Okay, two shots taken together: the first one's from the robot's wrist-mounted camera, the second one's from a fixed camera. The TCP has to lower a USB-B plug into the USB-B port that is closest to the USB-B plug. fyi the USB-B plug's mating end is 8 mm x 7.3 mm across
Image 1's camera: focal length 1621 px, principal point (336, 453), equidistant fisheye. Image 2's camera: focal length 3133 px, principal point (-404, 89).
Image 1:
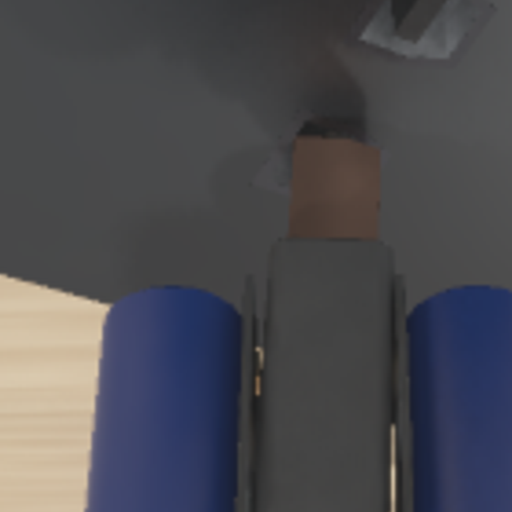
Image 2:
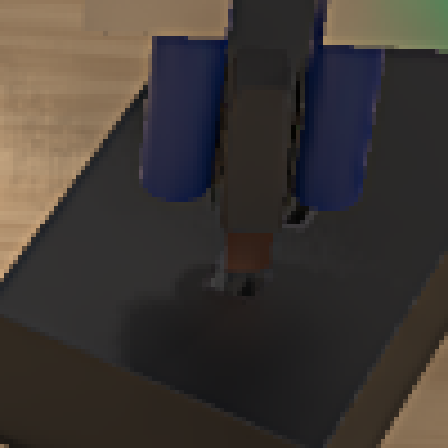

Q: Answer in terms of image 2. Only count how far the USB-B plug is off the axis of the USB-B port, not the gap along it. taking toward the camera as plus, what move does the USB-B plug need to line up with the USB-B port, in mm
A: +3 mm
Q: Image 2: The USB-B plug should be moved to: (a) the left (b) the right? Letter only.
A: a
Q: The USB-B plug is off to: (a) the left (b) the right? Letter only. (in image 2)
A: b
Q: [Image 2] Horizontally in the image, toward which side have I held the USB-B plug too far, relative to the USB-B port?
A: The right.
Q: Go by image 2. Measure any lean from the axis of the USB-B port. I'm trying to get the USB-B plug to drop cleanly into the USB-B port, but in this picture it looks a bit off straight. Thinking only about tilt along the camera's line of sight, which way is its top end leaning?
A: Toward the camera
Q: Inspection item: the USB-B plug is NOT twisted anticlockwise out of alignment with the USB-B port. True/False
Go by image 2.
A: False
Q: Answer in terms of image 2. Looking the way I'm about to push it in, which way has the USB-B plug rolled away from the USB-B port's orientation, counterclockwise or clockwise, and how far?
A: Counterclockwise, 25.5°.
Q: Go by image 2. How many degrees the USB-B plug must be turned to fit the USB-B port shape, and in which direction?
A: 25.5° clockwise
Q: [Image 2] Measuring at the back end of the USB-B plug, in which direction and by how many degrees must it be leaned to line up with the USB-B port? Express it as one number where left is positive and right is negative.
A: -2.0°
